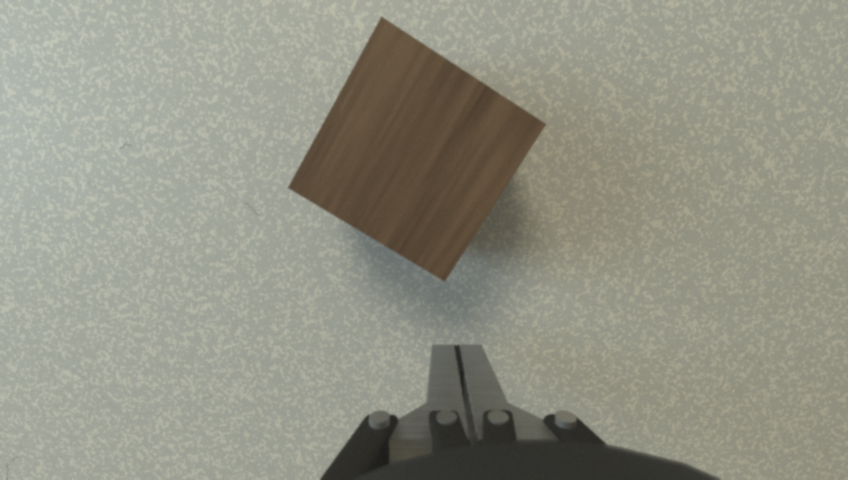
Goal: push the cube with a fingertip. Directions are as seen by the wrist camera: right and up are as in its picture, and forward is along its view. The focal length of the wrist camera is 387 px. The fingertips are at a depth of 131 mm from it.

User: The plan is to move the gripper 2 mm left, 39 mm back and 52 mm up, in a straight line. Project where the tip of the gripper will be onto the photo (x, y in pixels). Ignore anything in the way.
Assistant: [462, 193]

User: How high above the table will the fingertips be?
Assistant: 50 mm

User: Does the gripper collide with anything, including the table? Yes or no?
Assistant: Yes

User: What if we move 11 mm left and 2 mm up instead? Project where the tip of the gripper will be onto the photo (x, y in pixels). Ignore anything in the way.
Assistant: [424, 352]
